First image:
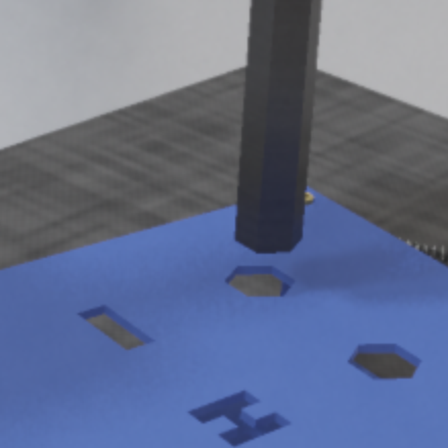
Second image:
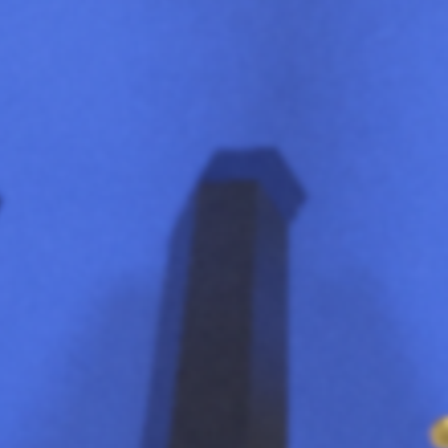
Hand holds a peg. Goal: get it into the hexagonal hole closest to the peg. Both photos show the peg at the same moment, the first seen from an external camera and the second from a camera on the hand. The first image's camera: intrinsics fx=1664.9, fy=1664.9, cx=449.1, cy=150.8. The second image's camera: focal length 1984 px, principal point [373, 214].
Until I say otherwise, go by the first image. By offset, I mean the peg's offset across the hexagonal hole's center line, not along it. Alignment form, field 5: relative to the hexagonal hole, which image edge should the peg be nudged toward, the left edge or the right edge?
Left edge

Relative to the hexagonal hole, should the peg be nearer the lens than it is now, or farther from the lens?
Farther

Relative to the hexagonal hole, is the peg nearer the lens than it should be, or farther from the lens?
Nearer

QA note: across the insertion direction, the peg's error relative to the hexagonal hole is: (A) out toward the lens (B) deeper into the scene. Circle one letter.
A
